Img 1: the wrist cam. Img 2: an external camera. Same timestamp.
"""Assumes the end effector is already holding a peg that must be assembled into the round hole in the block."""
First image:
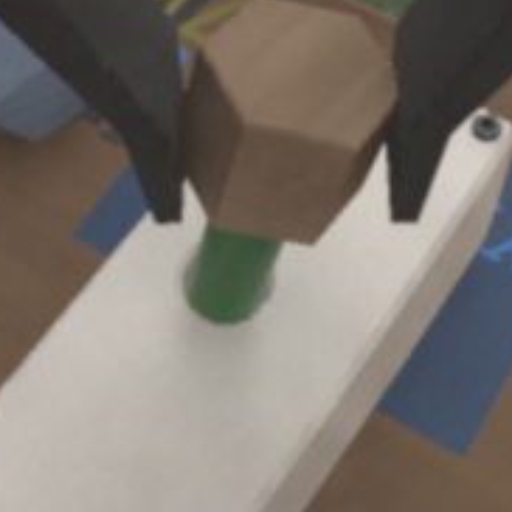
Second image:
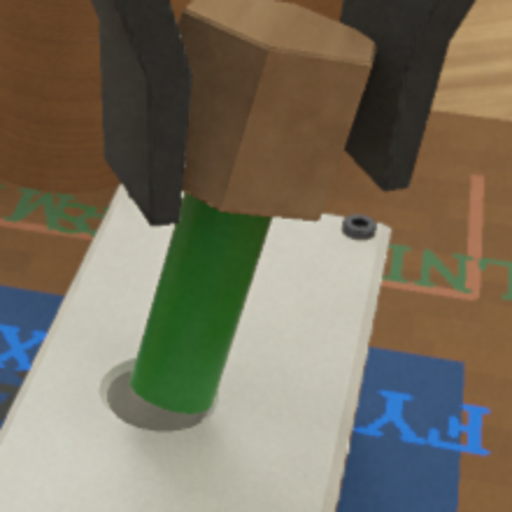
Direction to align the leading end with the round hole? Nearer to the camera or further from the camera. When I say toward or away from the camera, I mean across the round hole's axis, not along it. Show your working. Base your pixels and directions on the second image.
The second image: leading end at [171, 390], round hole at [158, 392]
The first image: leading end at [223, 292], round hole at [225, 279]
Let g be the gap along the axis, d the offset away from the second image's camera, and s the offset to the right in the second image
s ≈ 1.9 mm
In the second image it looks 0.5 mm out along the axis: 0.78 g + 0.63 d = 0.5
In the first image it looks -0.6 mm across the axis (right is positive): 0.53 d + 0.85 s = -0.6
Solving: g = 4.0 mm, d = -4.2 mm
=> Further
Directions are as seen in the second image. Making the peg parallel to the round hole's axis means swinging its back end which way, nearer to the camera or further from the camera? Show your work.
If it were straight, the peg would be seen about 51° from end-on
It's seen about 63° from end-on
Its back end leans 63 - 51 = 12° further from the camera, so its leading end points nearer to the camera
=> Nearer
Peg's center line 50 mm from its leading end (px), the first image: [292, 102]
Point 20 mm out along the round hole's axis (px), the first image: [219, 223]
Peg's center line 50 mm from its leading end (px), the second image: [267, 76]
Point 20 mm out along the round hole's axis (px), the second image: [168, 286]
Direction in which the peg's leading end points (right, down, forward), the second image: [-0.21, 0.87, 0.44]
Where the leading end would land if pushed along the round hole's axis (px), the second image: [169, 411]
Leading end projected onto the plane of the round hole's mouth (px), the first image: [224, 302]
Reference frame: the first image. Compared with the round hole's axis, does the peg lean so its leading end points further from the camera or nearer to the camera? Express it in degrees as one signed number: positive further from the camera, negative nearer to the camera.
-4
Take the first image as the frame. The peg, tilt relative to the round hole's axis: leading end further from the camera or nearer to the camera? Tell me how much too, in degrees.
Nearer, 4°
